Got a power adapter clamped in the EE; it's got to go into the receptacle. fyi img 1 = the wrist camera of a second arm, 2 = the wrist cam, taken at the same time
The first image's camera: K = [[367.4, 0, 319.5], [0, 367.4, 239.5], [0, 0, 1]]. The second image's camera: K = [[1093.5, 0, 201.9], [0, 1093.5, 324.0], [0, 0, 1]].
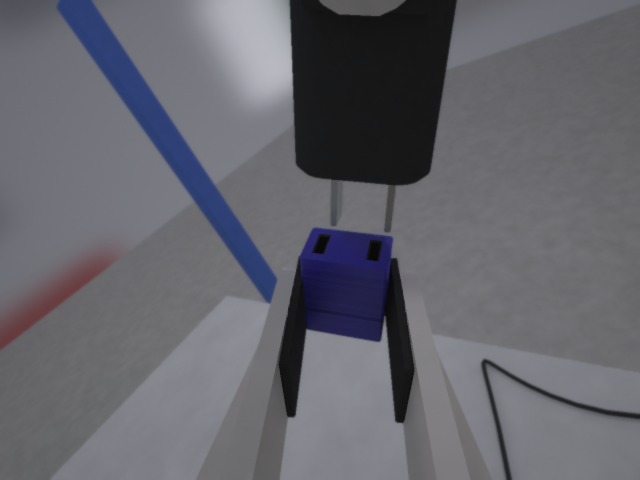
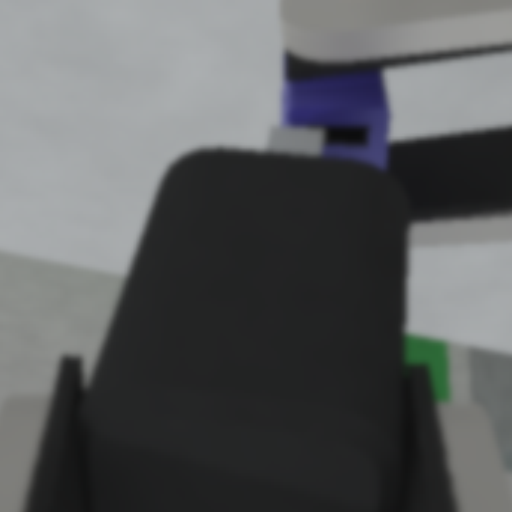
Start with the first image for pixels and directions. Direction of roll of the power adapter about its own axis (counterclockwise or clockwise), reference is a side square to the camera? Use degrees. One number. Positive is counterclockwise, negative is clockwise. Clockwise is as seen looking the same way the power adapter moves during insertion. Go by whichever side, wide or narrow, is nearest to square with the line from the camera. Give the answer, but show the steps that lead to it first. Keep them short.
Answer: Across its leading end, its midline runs from [333, 220] to [391, 227]
Square to the camera, that would run from [332, 222] to [391, 225]
So it's rolled about 8° clockwise
Answer: -8
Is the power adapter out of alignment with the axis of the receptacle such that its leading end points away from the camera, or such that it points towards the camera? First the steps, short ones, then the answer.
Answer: Leading end at [361, 223]
30 mm back along its center line: [370, 91]
If it were straight, that would be at [367, 95]
The difference has a component of 5.1 px away from the camera
At about 1.45 px/mm, that's 5.1 / 1.45 = 3.5 mm
Its tail end leans asin(3.5 / 30) = 7° that way, so its leading end points towards the camera
Answer: Towards
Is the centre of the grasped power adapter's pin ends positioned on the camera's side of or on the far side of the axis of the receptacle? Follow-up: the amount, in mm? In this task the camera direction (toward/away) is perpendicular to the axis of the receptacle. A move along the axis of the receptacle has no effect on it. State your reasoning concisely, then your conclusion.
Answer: The first image: leading end at [361, 223], receptacle at [347, 246]
The second image: leading end at [294, 176], receptacle at [334, 179]
Let g be the gap along the axis, d the offset away from the first image's camera, and s the offset to the right in the first image
s ≈ 3.2 mm
In the first image it looks 5.6 mm out along the axis: 0.79 g + 0.62 d - 0.01 s = 5.6
In the second image it looks -4.8 mm across the axis (right is positive): -1.0 d - 0.01 s = -4.8
Solving: g = 3.4 mm, d = 4.8 mm
Answer: Far side, 4.8 mm
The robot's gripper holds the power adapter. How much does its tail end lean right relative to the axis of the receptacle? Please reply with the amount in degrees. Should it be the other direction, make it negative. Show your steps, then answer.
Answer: Leading end at [361, 223]
30 mm back along its center line: [370, 91]
If it were straight, that would be at [367, 95]
The difference has a component of 3.1 px right
At about 5.13 px/mm, that's 3.1 / 5.13 = 0.6 mm
Its tail end leans asin(0.6 / 30) = 1° that way, so its leading end points left
Answer: 1
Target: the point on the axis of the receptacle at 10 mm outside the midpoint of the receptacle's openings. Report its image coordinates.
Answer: [348, 211]
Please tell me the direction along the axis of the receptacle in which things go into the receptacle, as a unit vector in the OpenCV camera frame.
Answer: [0.03, 0.80, 0.60]
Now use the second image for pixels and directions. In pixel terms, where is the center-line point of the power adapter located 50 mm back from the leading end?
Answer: [238, 476]
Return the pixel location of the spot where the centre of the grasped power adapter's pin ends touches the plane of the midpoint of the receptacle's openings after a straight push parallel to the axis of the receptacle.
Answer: [293, 162]
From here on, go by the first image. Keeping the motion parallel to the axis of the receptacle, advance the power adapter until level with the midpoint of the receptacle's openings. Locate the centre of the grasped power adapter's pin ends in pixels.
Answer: [361, 235]
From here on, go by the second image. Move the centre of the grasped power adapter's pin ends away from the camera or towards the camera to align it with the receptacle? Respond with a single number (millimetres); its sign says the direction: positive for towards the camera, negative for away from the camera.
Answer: -3.1
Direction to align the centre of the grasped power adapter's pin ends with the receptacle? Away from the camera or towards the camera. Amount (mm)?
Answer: Away, 3.1 mm
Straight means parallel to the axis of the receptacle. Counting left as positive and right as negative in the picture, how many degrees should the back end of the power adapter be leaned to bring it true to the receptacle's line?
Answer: -7°
